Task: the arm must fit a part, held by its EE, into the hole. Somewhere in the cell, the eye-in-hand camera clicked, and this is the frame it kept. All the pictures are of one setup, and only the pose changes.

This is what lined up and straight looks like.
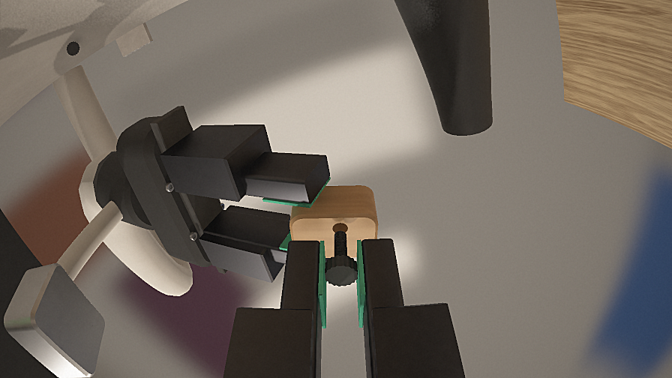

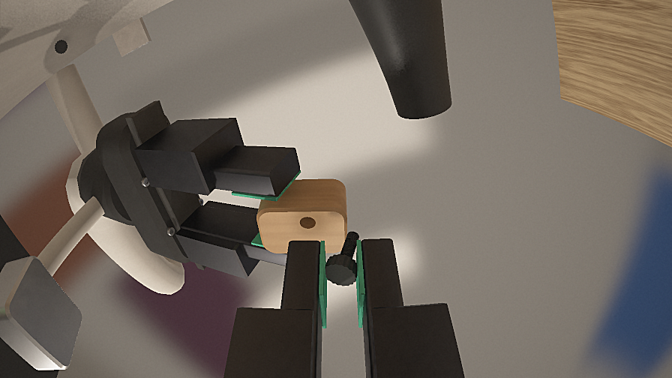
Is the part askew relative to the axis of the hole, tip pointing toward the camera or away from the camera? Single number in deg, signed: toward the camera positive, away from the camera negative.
0.0

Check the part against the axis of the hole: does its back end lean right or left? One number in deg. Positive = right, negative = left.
-15.8
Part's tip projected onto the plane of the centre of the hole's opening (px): (353, 231)
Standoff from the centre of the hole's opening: 2.3 mm

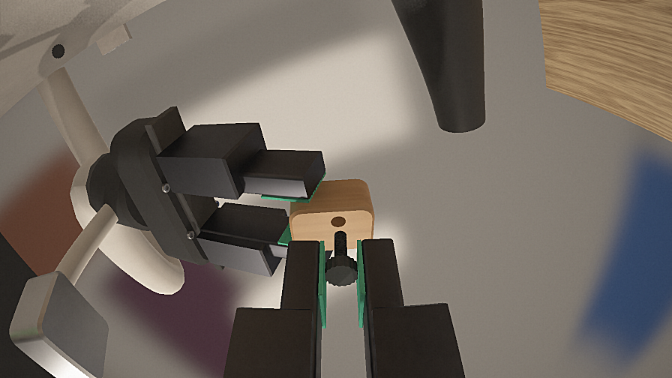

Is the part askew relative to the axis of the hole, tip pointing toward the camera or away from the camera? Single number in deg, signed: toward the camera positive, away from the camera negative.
-2.0

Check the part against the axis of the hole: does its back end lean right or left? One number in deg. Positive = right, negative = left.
-3.4
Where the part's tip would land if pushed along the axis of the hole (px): (338, 219)
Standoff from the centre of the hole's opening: 8.9 mm

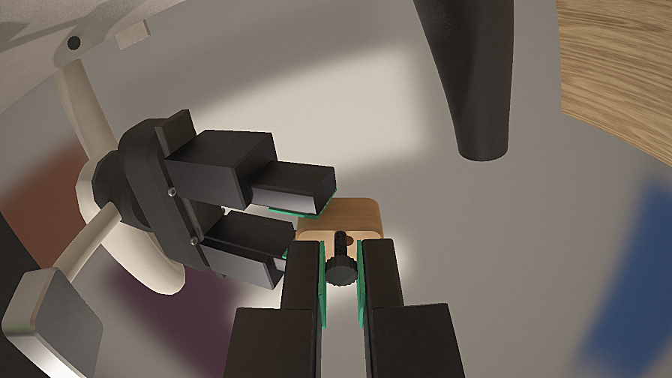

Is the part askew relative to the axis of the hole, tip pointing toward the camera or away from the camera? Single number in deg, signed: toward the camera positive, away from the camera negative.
0.0

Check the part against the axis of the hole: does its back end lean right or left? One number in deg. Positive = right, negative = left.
0.0
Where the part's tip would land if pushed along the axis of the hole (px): (340, 233)
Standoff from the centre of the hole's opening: 0.7 mm

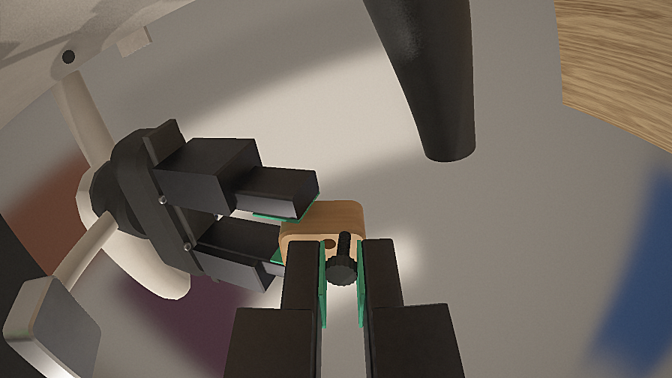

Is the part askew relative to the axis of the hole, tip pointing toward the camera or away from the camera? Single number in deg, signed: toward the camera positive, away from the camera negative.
-0.8

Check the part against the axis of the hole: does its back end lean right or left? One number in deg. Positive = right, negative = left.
-5.9
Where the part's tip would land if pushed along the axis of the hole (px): (345, 234)
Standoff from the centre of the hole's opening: 0.4 mm

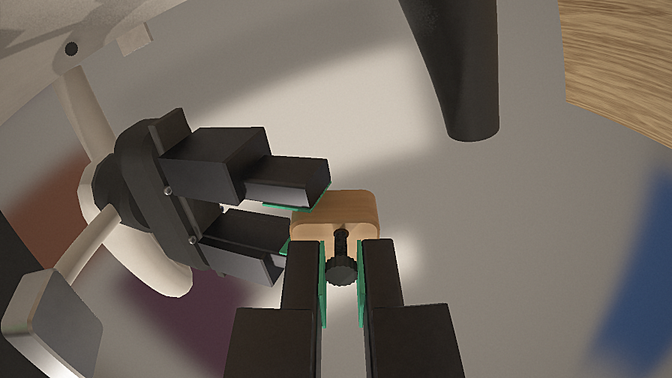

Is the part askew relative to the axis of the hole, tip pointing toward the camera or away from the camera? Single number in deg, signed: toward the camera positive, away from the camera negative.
0.1

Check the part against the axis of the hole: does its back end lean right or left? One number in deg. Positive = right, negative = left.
-0.1
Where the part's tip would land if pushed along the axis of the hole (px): (340, 234)
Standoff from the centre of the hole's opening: 0.2 mm

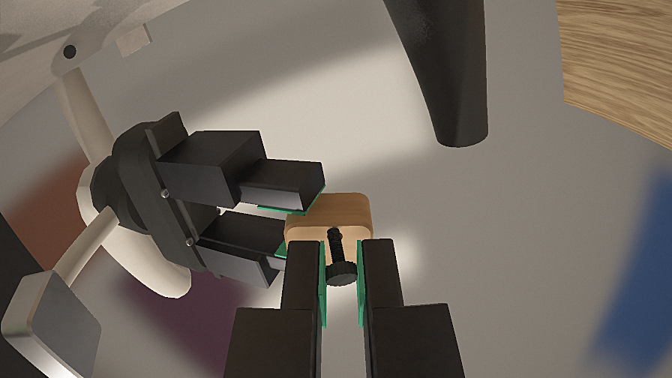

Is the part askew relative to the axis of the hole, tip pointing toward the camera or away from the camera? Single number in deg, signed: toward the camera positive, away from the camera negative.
16.0

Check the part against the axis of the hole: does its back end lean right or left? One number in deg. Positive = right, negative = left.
9.4
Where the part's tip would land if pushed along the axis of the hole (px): (333, 227)
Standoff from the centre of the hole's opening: 1.5 mm

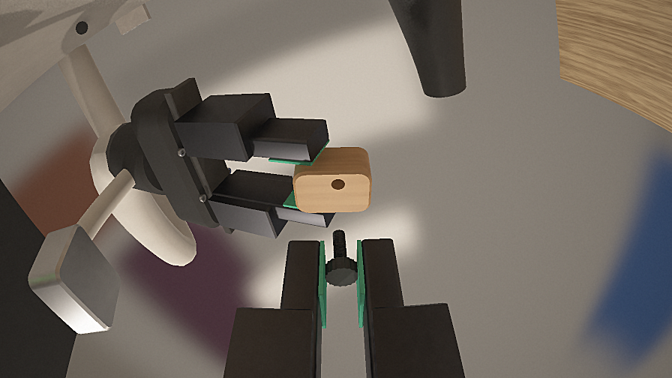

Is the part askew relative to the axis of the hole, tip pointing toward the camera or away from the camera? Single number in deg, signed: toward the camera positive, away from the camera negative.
-0.1

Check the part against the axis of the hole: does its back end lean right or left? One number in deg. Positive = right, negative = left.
2.4
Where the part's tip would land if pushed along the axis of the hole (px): (337, 186)
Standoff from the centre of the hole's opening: 28.2 mm
